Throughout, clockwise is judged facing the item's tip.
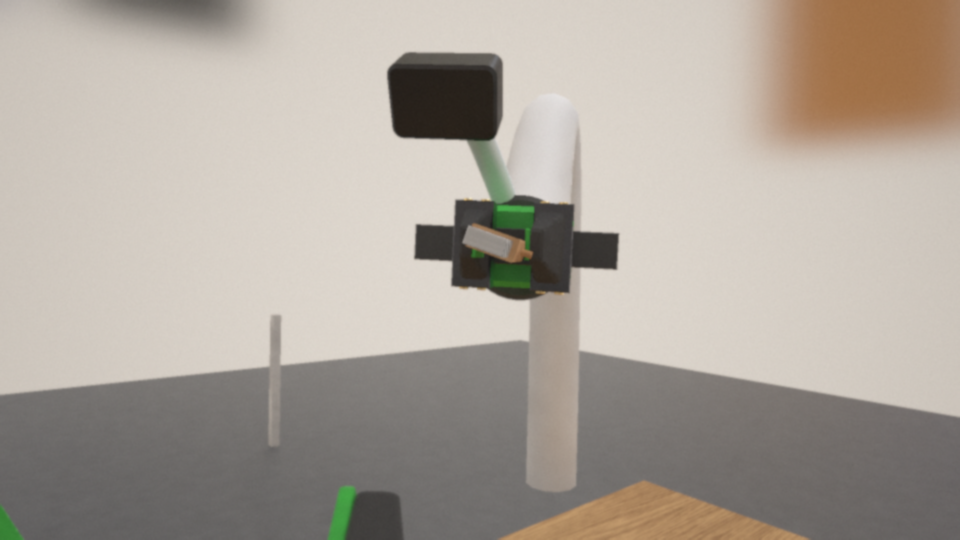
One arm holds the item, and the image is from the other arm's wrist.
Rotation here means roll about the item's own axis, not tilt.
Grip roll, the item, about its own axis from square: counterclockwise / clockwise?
clockwise
